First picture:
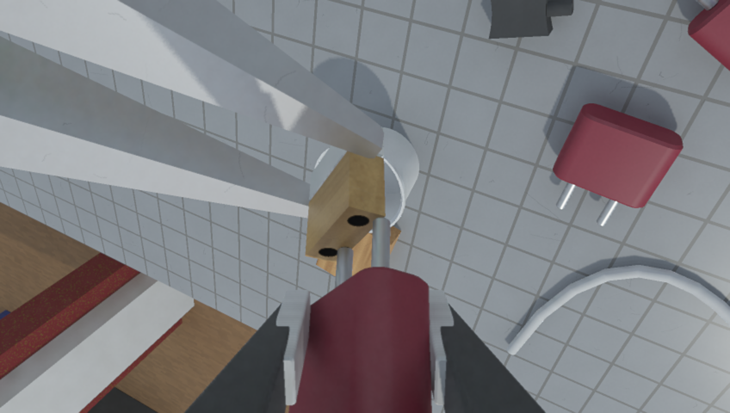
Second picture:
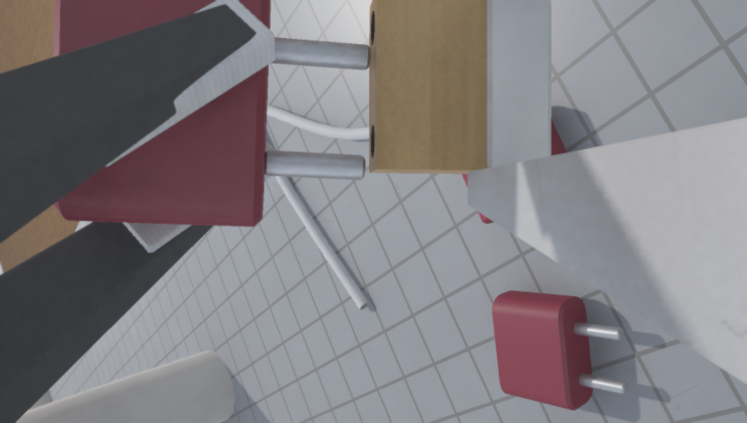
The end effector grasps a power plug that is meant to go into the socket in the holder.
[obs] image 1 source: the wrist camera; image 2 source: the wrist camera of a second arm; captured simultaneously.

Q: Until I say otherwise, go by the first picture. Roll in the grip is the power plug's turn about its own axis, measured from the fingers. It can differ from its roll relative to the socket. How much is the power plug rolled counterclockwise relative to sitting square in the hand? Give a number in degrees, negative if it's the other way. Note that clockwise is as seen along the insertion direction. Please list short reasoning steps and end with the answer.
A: Across its tip, its midline runs from (355, 233) to (369, 237)
Square in the fingers, that would run from (354, 235) to (370, 236)
So it's rolled about 30° clockwise
Final answer: -30
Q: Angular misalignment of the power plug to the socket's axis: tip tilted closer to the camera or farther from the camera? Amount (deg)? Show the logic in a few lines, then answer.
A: If it were straight, the power plug would be seen about 61° from end-on
It's seen about 62° from end-on
Its rear end leans 62 - 61 = 1° farther from the camera, so its tip points closer to the camera
Final answer: Closer, 1°
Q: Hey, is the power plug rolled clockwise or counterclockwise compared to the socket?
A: Clockwise
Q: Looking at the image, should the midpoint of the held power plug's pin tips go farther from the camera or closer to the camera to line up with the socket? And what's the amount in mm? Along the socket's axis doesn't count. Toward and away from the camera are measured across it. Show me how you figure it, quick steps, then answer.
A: The first picture: tip at (362, 235), socket at (342, 237)
The second picture: tip at (366, 112), socket at (372, 84)
Let g be the gap along the axis, d the offset away from the first picture's camera, and s the offset to the right in the first picture
s ≈ 5.3 mm
In the first picture it looks -0.6 mm out along the axis: 0.87 g + 0.49 d - 0.01 s = -0.6
In the second picture it looks 4.8 mm across the axis (down is positive): -0.8 d + 0.6 s = 4.8
Solving: g = 0.5 mm, d = -2.0 mm
Final answer: Farther, 2.0 mm
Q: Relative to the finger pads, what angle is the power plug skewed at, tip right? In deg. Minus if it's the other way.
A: 2
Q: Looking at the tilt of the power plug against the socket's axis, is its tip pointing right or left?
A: Right
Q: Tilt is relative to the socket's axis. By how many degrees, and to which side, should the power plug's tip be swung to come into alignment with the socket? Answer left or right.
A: 2 degrees, left
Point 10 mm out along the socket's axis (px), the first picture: (341, 271)
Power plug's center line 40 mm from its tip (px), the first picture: (354, 396)
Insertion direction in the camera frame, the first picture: [0.00, -0.84, 0.54]
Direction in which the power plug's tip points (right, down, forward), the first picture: [0.04, -0.85, 0.52]
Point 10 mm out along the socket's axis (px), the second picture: (312, 83)
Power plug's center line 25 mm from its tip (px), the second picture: (219, 103)
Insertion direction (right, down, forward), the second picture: [0.99, 0.00, 0.12]
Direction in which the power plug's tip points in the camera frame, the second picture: [0.99, 0.04, 0.15]
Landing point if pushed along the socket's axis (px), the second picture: (370, 113)
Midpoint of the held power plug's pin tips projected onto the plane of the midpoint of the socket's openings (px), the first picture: (362, 233)
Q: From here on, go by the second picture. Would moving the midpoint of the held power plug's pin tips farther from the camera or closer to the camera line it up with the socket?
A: Closer
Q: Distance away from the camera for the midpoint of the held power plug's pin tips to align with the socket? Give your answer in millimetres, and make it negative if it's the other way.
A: -3.1
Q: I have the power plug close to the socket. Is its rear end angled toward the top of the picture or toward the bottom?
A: Top
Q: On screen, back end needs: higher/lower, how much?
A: Lower, 2°
